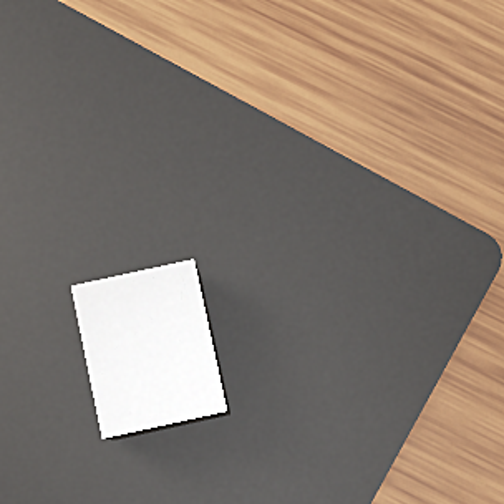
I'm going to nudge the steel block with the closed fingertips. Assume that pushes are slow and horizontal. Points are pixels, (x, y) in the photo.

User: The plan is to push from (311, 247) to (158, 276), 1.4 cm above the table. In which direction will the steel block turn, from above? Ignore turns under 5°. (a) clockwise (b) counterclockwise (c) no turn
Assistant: b
